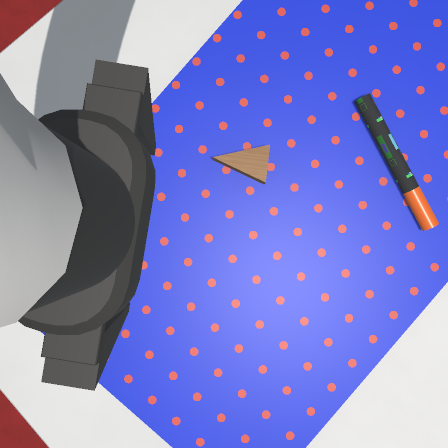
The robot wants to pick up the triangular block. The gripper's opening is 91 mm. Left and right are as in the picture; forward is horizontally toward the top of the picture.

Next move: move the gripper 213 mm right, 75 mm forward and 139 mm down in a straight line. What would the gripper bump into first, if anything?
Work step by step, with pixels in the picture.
Path of the gripper's tip: (133, 227) to (397, 146)
Height above the table: 172 mm to 33 mm
Nothing is in the way.
Answer: Nothing
